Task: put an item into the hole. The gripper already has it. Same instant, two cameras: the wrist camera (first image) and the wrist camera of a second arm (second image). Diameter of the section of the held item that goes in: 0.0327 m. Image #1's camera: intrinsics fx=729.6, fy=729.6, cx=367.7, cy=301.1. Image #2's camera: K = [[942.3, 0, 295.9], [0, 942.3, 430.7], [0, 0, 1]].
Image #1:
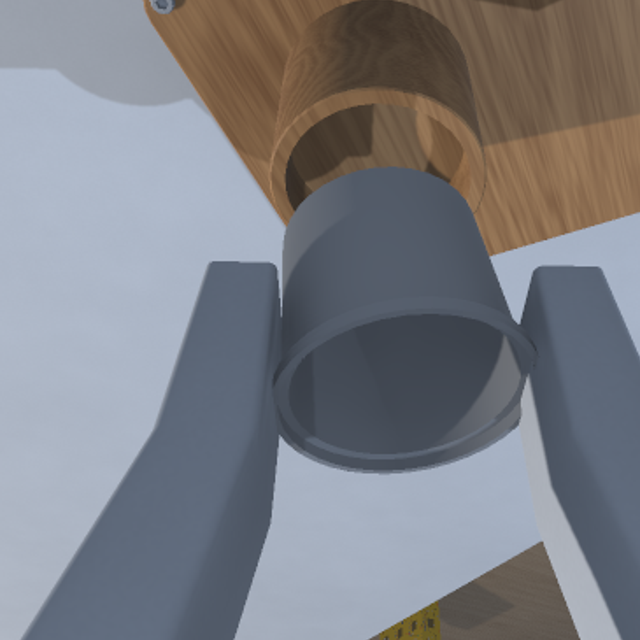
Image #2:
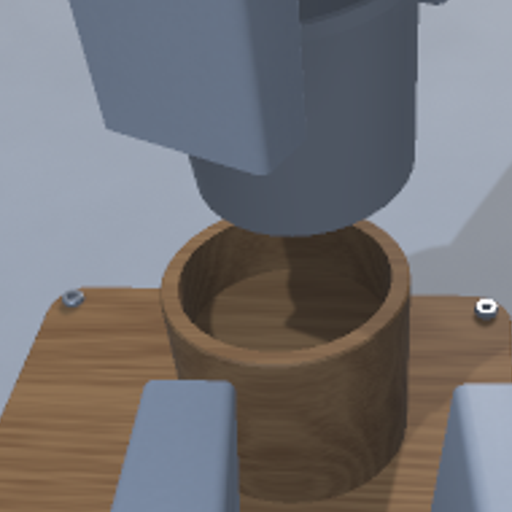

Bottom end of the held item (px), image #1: [380, 246]
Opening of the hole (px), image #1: [377, 185]
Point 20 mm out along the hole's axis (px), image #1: [379, 254]
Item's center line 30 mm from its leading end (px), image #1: [405, 389]
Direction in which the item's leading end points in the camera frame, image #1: [-0.11, -0.72, 0.69]
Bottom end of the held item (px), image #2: [304, 160]
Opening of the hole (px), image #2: [284, 277]
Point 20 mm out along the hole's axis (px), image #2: [273, 175]
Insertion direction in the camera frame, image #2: [0.07, 0.66, 0.75]
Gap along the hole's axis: 24 mm
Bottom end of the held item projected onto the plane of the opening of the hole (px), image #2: [313, 287]
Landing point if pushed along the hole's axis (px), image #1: [378, 161]
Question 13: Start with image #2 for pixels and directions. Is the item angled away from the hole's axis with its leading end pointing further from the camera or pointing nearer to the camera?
Further
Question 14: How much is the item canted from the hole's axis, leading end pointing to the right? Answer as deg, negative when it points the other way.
3
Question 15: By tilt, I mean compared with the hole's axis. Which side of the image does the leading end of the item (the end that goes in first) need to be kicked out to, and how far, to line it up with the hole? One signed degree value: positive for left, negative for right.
3°
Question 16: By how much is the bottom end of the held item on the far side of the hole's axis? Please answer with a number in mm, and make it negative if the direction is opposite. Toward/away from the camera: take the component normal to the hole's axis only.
-3
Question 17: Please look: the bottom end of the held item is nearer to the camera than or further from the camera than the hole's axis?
Nearer
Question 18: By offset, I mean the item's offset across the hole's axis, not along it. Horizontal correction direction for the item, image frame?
left
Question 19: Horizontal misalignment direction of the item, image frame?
right
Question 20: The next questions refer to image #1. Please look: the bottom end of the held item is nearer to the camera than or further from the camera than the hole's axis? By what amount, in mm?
Nearer, 6 mm
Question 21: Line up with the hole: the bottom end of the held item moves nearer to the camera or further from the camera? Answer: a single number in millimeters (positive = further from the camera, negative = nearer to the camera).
6
